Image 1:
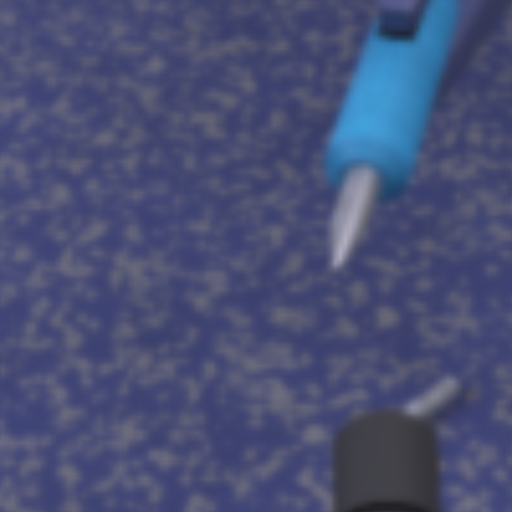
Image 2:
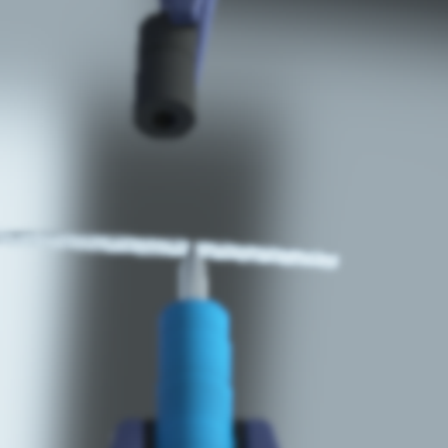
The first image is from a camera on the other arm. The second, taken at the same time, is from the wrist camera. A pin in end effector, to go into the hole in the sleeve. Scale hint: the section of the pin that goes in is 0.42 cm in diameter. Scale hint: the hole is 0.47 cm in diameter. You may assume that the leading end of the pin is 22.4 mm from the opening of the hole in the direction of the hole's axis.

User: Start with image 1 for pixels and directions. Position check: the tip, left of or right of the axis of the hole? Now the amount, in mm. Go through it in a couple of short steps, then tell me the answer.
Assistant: Tip at (335, 268), hole at (386, 445)
Gap along the axis ≈ 22.4 mm
Pushed straight in, it lands at (332, 413)
Its miss has a component of 53.4 px left
Scale that way ≈ 9.74 px/mm
Offset = 53.4 / 9.74 = 5.5 mm
=> left, 5.5 mm

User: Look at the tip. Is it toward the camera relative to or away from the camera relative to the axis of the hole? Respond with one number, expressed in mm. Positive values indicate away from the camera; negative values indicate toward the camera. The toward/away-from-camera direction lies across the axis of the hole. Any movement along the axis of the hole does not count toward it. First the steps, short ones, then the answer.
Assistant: Image 1: tip at (335, 268), hole at (386, 445)
Image 2: tip at (192, 242), hole at (164, 119)
Let g be the gap along the axis, d the offset away from image 1's camera, and s the offset to the right in image 1
s ≈ -5.5 mm
In image 1 it looks 19.9 mm out along the axis: 0.74 g - 0.67 d - 0.02 s = 19.9
In image 2 it looks 5.2 mm across the axis (right is positive): -1.0 d - 0.07 s = 5.2
Solving: g = 22.4 mm, d = -4.8 mm
=> -4.8

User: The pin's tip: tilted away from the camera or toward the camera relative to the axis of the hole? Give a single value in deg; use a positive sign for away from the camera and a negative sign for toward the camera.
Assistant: 1

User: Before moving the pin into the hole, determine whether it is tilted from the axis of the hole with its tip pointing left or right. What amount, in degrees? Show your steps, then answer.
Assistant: Tip at (335, 268)
30 mm back along its center line: (386, 111)
If it were straight, that would be at (338, 112)
The difference has a component of 48.2 px right
At about 8.02 px/mm, that's 48.2 / 8.02 = 6.0 mm
Its back end leans asin(6.0 / 30) = 12° that way, so its tip points left
=> left, 12°
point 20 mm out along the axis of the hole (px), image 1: (384, 314)
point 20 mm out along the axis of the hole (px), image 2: (161, 211)
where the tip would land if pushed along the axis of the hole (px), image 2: (193, 139)
